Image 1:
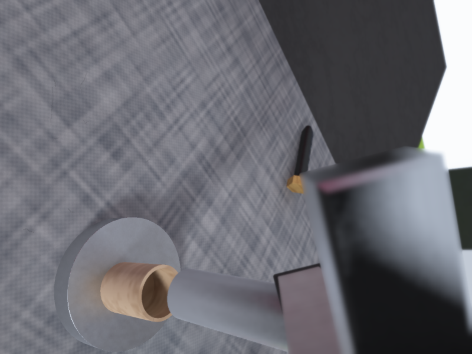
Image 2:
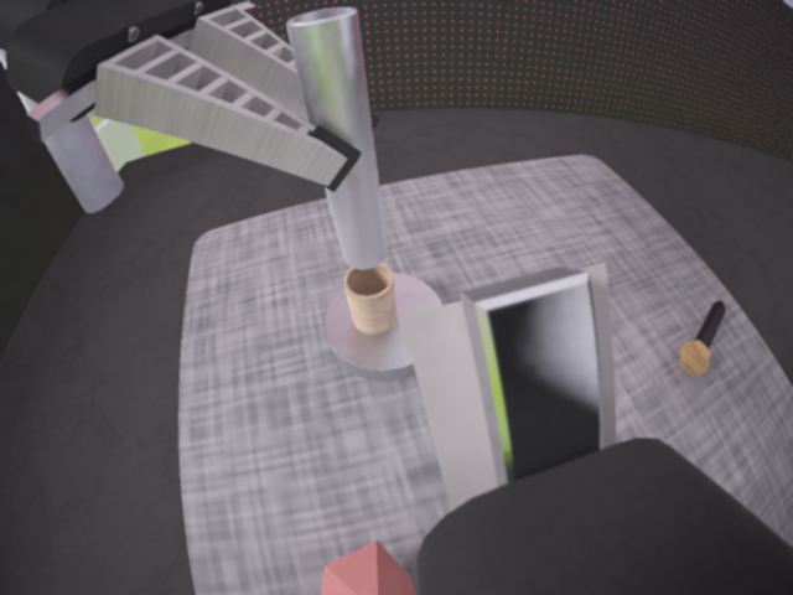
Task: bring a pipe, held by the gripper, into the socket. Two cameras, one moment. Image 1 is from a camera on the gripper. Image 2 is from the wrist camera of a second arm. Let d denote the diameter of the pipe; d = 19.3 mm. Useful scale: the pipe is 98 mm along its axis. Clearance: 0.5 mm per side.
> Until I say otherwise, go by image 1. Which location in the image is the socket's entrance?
x=161, y=292
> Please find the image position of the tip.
x=186, y=293
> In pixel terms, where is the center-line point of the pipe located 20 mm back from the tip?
x=224, y=302
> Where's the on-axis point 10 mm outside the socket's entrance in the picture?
x=177, y=295
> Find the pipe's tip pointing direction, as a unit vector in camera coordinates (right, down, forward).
[-0.79, 0.04, 0.61]
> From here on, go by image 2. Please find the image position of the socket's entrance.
x=368, y=278
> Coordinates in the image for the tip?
x=365, y=252
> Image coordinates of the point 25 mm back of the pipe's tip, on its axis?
x=356, y=208
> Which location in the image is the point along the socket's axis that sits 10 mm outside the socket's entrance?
x=366, y=263
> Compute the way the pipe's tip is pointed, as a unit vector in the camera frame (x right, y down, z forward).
[0.07, 0.57, 0.82]
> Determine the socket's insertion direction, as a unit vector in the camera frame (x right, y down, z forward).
[0.05, 0.62, 0.78]
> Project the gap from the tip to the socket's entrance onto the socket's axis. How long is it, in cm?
1.58 cm
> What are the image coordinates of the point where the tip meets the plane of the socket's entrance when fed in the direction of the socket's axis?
x=369, y=276
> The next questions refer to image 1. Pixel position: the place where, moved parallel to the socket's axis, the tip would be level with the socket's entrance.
x=160, y=289
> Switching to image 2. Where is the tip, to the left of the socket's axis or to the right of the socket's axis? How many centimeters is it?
0.04 cm right
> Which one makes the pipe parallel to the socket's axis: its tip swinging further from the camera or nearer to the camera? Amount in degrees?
4° nearer
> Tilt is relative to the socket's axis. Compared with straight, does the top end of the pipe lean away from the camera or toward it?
toward
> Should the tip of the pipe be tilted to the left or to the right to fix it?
The tip should be tilted to the left.
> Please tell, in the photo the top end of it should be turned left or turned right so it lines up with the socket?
right
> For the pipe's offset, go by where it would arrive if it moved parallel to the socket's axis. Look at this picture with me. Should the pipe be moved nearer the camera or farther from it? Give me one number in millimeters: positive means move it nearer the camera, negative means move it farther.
+1.4 mm
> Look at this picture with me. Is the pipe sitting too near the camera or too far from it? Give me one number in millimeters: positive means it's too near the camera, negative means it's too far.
-1.4 mm
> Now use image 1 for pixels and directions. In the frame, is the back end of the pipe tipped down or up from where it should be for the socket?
down
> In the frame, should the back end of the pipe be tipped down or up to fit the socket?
up
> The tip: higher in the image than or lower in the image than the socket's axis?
Higher
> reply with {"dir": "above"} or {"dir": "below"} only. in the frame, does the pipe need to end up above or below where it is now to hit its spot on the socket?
{"dir": "below"}
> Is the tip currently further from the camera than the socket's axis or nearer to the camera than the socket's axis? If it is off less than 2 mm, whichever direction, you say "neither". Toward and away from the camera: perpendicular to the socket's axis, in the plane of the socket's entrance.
neither
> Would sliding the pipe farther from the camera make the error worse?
No
